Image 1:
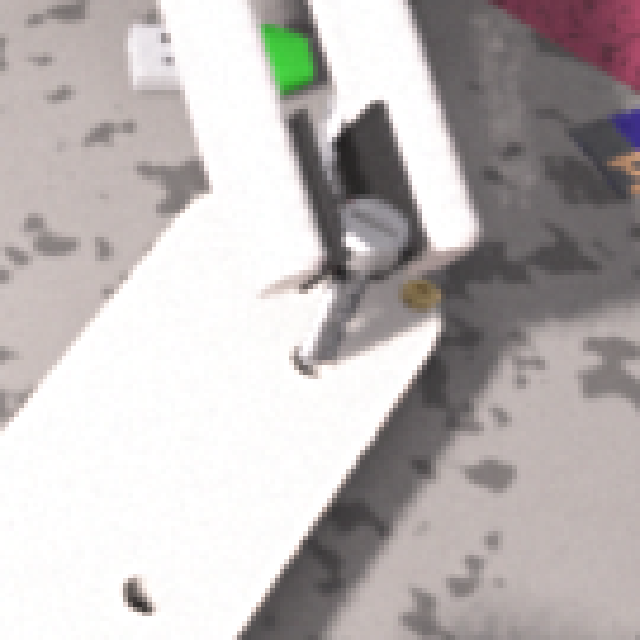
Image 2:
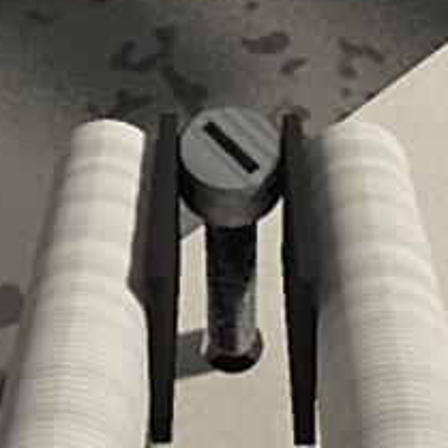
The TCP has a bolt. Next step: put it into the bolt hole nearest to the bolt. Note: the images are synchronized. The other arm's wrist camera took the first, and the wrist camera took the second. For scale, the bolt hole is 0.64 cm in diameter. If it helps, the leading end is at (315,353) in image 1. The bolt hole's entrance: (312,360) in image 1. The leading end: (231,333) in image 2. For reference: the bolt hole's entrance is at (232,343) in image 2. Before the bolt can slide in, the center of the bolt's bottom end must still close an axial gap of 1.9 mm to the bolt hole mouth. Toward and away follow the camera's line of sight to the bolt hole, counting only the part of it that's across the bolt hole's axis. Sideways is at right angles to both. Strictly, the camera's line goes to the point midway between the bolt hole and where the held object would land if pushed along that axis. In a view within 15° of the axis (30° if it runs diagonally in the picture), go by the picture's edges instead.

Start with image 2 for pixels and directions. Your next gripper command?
It's lined up and straight, so push it straight in.
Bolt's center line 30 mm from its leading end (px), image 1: (373,225)
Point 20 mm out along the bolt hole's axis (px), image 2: (231,229)
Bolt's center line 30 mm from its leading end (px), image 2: (230,149)
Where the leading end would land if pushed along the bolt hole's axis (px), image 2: (232,343)
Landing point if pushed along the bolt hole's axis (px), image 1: (312,360)
